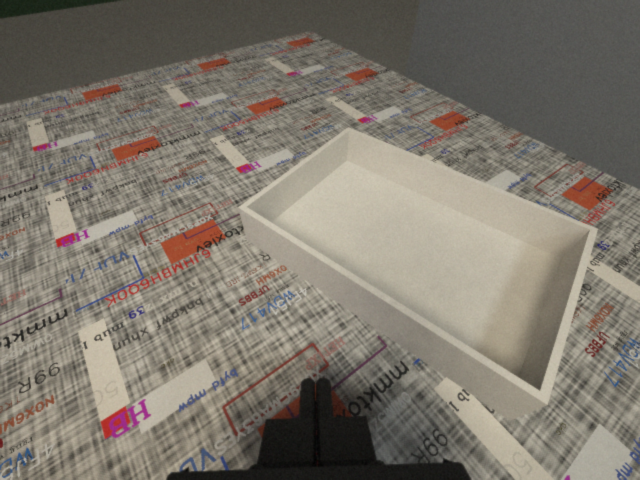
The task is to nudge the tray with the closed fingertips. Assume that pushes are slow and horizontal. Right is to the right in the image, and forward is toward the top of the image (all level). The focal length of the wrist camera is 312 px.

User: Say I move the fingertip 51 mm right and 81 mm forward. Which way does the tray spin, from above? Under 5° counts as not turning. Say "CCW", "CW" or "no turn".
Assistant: no turn

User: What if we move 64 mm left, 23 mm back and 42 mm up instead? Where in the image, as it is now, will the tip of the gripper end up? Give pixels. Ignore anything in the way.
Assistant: (118, 438)

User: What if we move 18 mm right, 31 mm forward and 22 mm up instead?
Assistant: (352, 313)

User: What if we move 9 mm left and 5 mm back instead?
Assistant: (296, 407)
